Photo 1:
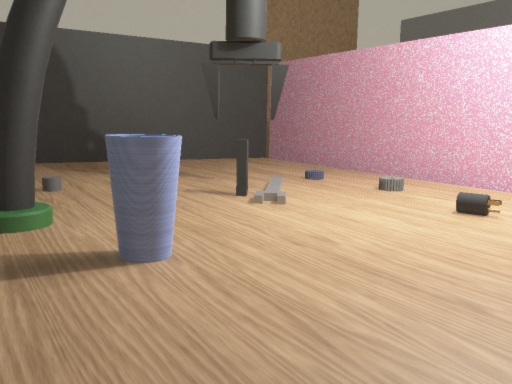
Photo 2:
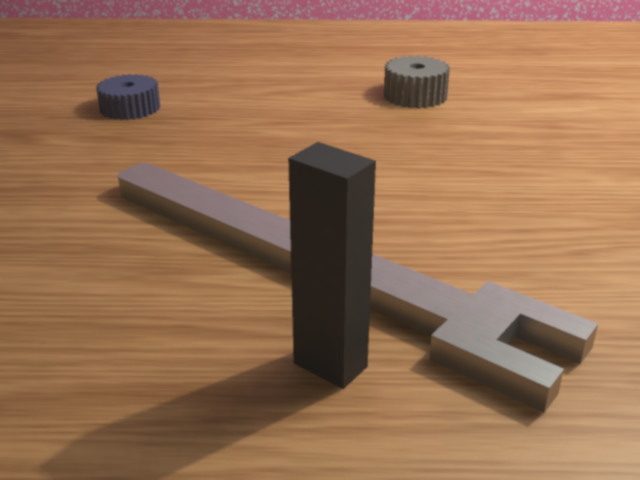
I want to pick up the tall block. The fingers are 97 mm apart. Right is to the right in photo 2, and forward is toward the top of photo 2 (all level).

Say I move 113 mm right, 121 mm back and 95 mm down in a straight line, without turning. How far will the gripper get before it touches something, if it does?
All the way
